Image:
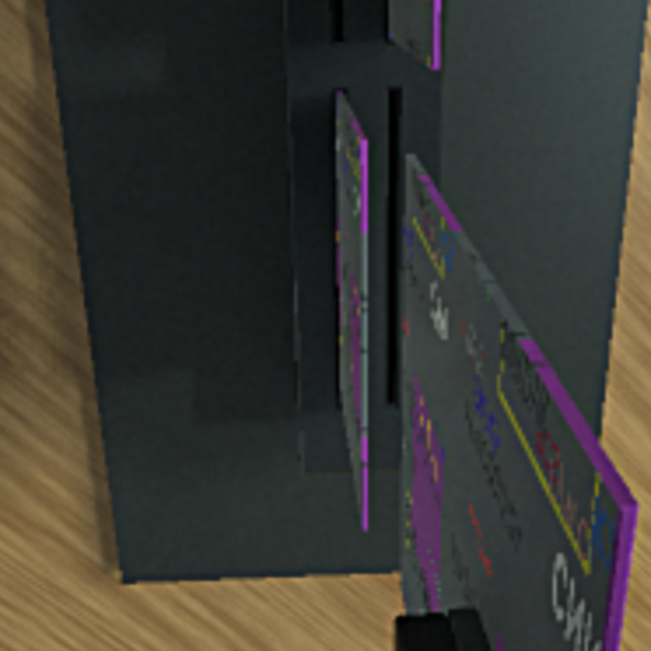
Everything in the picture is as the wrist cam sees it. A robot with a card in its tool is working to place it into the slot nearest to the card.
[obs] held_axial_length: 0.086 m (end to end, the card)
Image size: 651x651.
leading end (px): [406, 390]
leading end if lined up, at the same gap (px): [446, 397]
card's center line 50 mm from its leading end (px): [469, 606]
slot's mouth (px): [391, 259]
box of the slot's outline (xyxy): [386, 95, 397, 401]
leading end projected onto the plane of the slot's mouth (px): [363, 253]
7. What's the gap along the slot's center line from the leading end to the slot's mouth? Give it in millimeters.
Hard to tell when looking along the axis: probably 63 to 84 mm. A side view would help.
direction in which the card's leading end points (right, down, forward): [-0.05, -0.51, 0.86]
